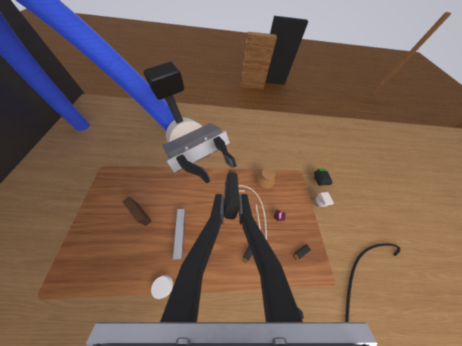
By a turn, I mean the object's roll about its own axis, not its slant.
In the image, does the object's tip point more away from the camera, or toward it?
Away
